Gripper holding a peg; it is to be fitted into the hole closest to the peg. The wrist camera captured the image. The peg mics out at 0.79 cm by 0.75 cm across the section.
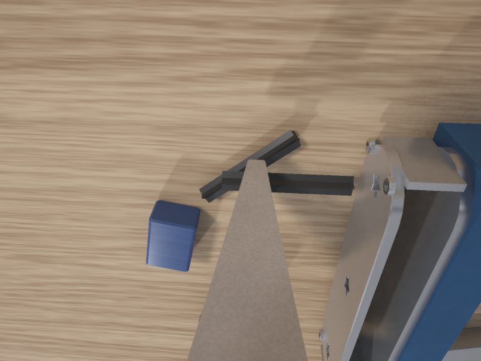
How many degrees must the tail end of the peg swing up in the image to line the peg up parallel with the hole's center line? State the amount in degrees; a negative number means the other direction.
0
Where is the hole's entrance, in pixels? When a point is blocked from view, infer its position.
(375, 185)
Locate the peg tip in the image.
(352, 185)
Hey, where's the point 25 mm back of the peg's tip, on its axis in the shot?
(286, 182)
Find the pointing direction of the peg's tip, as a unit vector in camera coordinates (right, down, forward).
[1.00, 0.04, -0.05]
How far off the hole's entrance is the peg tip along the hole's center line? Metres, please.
0.0081 m
